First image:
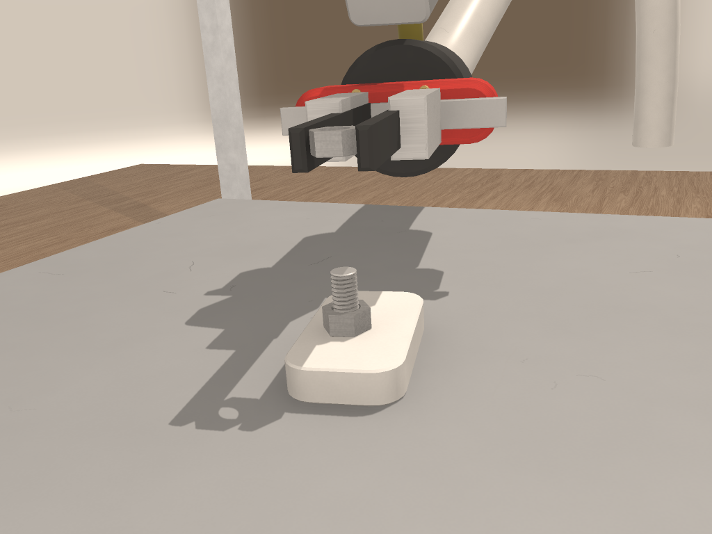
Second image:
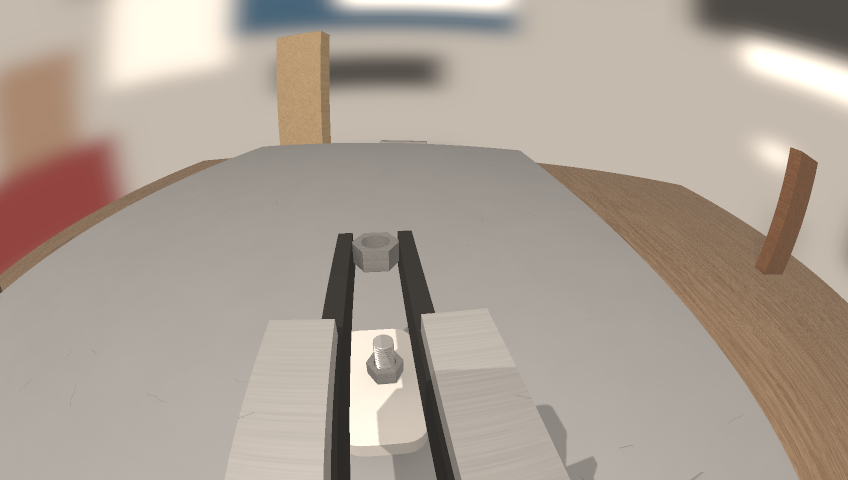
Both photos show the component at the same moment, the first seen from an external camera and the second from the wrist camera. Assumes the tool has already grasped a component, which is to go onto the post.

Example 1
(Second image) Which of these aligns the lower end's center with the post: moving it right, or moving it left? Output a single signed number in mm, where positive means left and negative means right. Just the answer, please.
-0.5

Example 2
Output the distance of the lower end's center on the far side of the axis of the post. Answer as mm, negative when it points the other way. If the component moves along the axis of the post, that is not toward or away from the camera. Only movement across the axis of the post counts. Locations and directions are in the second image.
+1.0

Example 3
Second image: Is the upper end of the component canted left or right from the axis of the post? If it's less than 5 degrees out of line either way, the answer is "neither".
neither

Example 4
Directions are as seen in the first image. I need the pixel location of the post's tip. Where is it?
[343, 270]

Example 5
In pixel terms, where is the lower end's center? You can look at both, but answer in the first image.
[335, 154]

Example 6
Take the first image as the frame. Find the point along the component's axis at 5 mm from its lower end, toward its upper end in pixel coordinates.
[334, 139]

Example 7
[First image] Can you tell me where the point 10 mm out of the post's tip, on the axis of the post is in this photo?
[341, 244]

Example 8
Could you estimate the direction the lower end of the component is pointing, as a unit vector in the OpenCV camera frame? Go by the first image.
[0.06, 0.95, 0.31]

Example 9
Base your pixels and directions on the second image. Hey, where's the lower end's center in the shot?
[376, 261]

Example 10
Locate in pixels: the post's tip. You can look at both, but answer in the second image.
[383, 341]

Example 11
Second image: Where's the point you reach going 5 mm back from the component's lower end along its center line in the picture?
[375, 249]

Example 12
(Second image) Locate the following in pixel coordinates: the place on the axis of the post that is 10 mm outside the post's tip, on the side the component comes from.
[381, 325]

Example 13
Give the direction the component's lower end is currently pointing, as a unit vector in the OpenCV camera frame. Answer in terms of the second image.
[-0.03, 0.90, 0.44]

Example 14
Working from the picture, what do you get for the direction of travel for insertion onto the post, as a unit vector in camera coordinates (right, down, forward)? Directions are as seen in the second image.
[-0.03, 0.90, 0.44]

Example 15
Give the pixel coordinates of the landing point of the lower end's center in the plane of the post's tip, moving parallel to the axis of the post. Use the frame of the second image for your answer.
[381, 339]

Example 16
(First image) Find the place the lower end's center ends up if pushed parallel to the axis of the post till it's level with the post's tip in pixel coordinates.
[344, 271]

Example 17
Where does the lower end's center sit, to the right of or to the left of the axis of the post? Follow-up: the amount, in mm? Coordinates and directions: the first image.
Right, 0.3 mm
